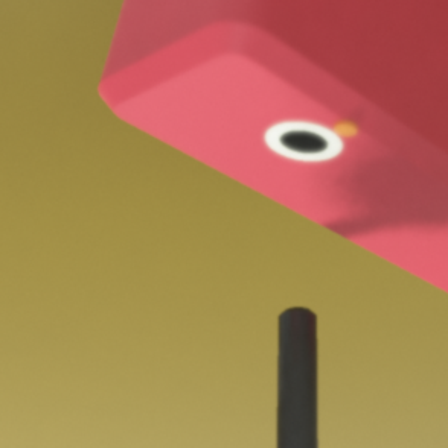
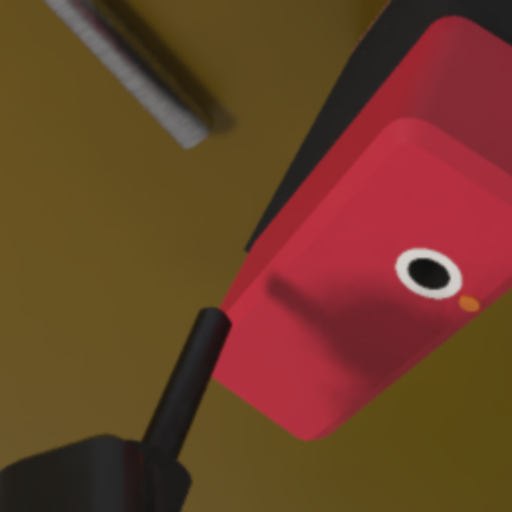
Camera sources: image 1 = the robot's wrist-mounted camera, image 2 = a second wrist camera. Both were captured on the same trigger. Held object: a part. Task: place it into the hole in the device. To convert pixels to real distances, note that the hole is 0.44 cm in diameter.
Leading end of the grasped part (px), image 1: (297, 311)
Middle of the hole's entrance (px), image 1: (303, 141)
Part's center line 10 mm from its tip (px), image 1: (297, 411)
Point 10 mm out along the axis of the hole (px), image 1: (288, 247)
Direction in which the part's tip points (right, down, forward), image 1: [-0.03, -0.85, 0.53]
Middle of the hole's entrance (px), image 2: (428, 273)
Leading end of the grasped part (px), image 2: (217, 315)
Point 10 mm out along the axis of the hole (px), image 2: (405, 345)
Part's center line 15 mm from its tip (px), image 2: (164, 437)
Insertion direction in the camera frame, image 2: [0.44, -0.50, 0.75]
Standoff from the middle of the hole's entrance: 8 mm
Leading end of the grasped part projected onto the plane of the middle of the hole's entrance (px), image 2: (243, 266)
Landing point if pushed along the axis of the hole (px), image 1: (307, 240)
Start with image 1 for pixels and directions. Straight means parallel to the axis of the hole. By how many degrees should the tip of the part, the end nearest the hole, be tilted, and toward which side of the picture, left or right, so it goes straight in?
7.4° to the right
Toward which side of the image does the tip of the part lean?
Left
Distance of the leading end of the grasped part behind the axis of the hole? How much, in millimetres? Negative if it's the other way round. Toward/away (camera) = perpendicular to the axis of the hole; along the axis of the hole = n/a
22
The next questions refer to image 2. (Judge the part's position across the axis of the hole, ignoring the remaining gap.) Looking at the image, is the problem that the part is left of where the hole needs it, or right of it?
It's left of it.
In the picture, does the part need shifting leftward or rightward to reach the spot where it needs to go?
It needs shifting rightward.
